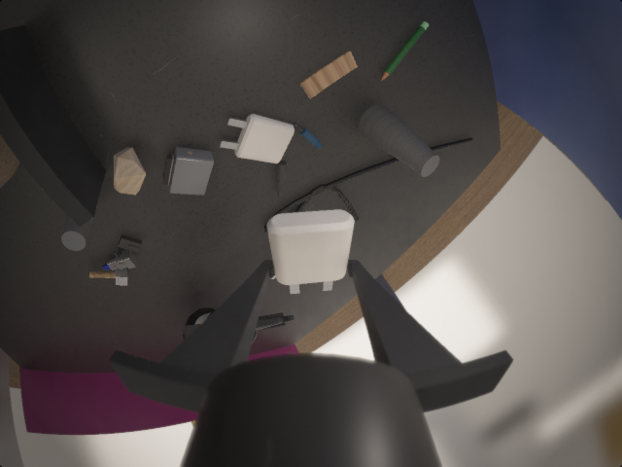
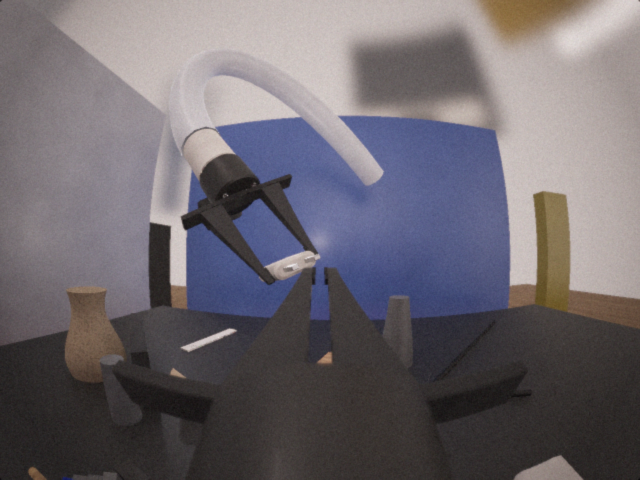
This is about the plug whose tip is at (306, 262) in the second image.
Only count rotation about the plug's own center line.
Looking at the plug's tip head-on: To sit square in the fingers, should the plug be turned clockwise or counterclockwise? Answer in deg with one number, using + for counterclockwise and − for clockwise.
6.5

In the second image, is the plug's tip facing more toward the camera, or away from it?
toward

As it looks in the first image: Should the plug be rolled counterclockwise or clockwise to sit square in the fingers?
clockwise

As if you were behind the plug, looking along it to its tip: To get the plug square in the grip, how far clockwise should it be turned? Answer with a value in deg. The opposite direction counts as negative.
6.5

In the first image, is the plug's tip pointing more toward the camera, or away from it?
away
